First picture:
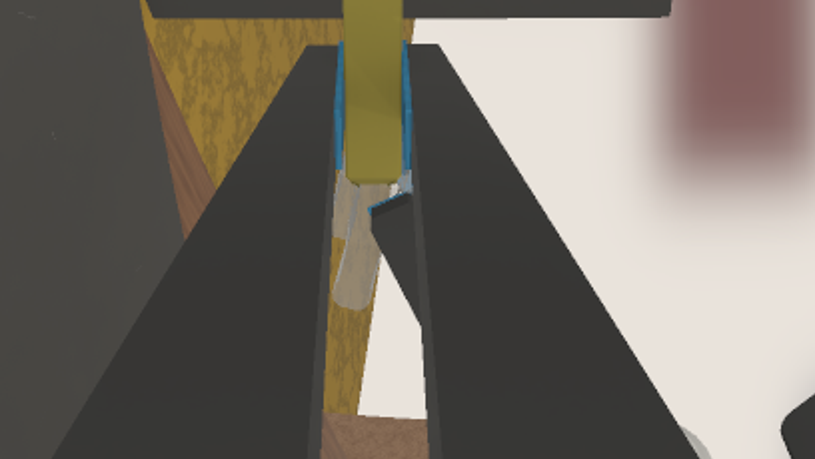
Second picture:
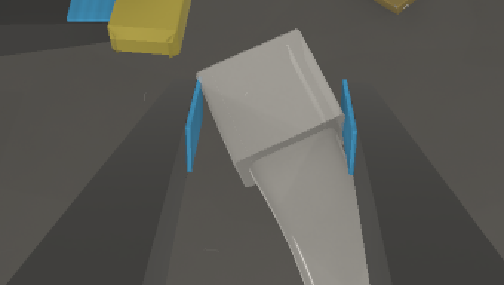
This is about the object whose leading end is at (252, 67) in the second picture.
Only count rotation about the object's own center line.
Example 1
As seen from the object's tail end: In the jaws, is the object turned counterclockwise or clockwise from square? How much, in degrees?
counterclockwise, 9°
